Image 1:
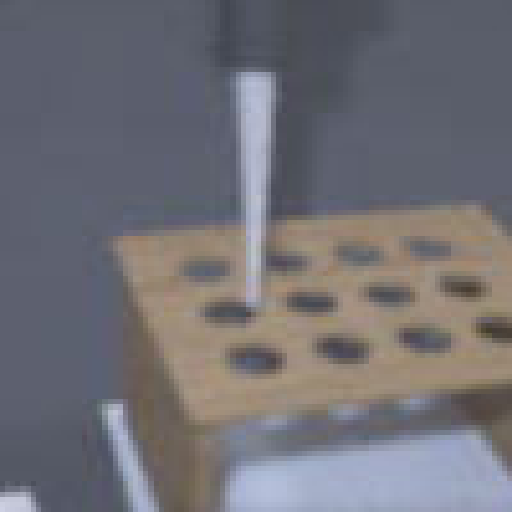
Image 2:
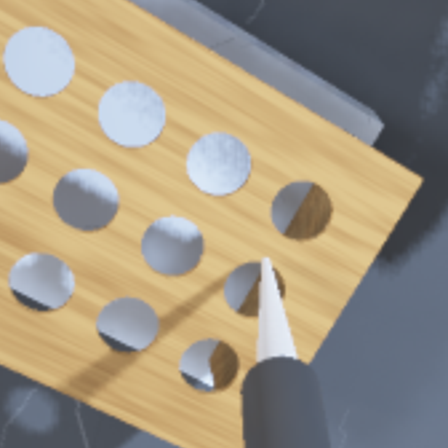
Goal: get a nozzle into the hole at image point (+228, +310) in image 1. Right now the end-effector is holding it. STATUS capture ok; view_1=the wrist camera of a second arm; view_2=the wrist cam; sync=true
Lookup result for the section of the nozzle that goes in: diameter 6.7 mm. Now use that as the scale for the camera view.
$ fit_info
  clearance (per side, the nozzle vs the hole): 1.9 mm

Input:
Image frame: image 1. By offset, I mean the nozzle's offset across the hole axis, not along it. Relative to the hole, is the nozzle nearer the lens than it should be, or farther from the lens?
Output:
Nearer
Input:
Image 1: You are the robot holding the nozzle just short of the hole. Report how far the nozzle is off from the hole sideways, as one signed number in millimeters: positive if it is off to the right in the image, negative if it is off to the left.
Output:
+4 mm
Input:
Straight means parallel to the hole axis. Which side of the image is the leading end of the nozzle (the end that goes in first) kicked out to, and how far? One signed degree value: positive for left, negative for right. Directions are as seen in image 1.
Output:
-2.4°
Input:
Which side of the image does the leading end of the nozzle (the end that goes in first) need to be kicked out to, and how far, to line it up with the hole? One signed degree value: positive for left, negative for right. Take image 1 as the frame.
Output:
2.4°
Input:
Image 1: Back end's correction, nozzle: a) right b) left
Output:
a
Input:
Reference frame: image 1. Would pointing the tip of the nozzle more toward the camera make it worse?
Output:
Yes
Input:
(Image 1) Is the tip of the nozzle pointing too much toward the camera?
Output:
Yes
